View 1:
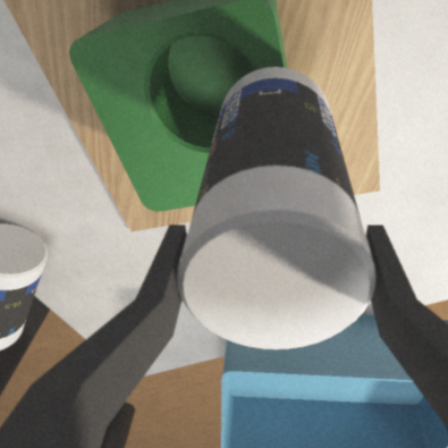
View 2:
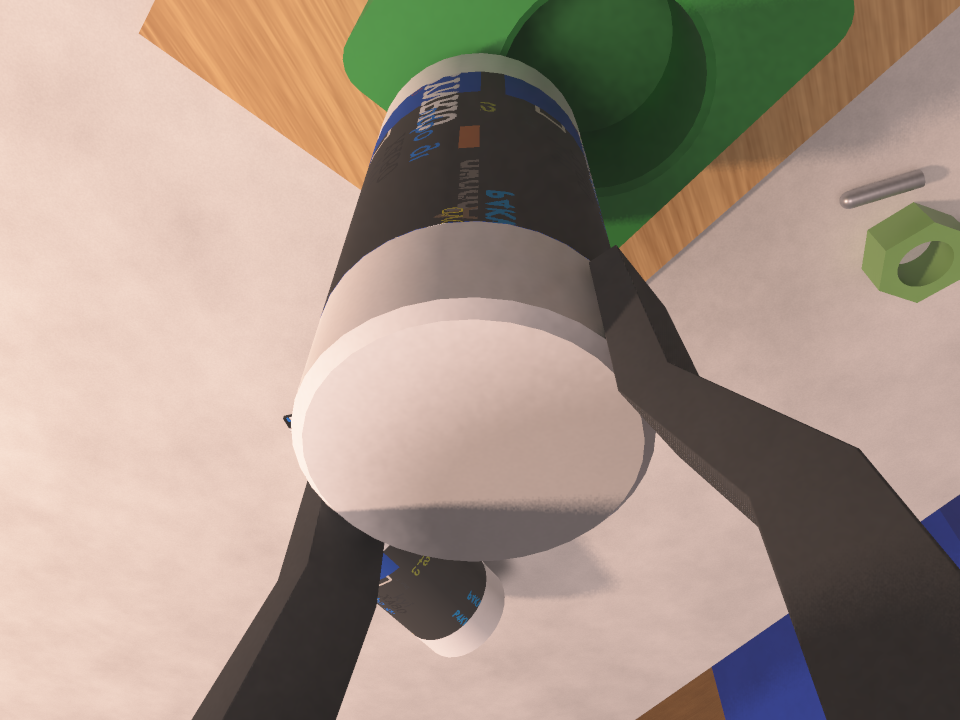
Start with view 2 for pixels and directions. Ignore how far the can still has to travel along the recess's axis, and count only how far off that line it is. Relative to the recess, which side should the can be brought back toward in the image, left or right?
Right

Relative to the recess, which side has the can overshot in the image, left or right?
Left

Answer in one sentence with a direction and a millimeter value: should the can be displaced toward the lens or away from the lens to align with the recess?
It should be displaced 6.4 mm toward the lens.
